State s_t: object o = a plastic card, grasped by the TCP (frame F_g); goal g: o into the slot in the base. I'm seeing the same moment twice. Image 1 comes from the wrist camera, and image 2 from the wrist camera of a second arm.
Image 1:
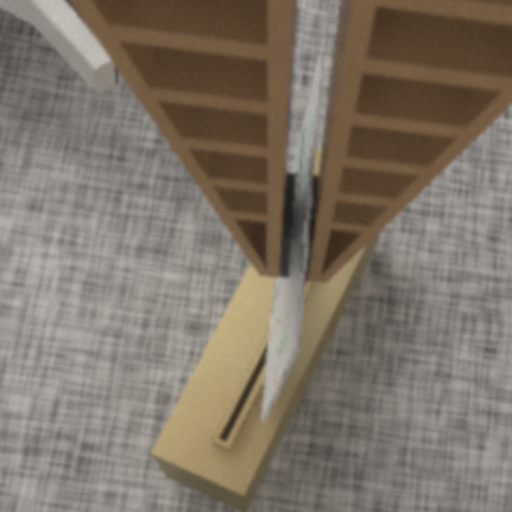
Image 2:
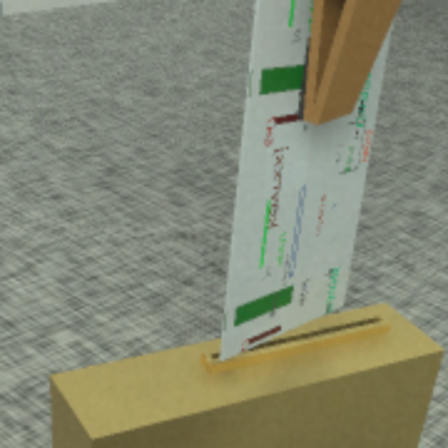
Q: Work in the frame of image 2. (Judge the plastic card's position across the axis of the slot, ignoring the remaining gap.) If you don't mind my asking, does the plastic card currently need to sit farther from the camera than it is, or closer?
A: farther
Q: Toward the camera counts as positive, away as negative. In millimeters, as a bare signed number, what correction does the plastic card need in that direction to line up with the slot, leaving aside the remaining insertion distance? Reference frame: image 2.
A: -5
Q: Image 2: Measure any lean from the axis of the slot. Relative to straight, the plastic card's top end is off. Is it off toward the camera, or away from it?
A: away
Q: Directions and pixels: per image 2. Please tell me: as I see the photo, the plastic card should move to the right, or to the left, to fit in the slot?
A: To the right
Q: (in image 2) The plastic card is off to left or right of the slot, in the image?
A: Left
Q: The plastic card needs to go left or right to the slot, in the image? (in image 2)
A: Right
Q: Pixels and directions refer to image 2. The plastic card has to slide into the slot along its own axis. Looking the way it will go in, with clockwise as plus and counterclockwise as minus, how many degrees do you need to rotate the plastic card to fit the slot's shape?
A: +21°
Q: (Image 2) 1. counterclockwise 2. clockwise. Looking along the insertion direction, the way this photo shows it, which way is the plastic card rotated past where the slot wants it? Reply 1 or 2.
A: 1
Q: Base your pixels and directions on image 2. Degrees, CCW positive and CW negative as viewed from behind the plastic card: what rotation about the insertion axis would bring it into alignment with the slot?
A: -21°
